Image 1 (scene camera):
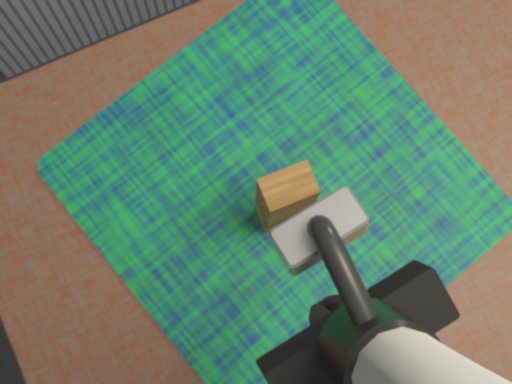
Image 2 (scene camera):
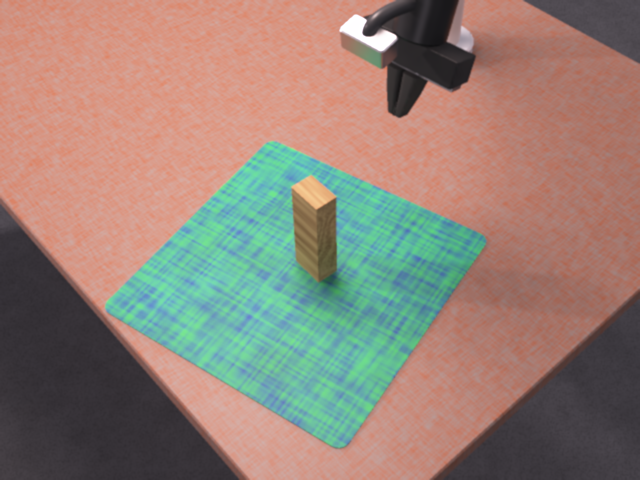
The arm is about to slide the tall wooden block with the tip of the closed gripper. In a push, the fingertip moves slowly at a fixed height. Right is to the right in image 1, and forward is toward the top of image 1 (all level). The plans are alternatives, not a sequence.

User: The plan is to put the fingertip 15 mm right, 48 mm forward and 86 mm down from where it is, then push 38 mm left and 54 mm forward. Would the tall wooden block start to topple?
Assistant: Yes.

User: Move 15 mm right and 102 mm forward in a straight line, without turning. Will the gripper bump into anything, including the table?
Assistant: No.

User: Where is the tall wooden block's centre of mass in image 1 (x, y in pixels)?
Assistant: [285, 199]

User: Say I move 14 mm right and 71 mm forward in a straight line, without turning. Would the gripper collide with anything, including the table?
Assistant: No.
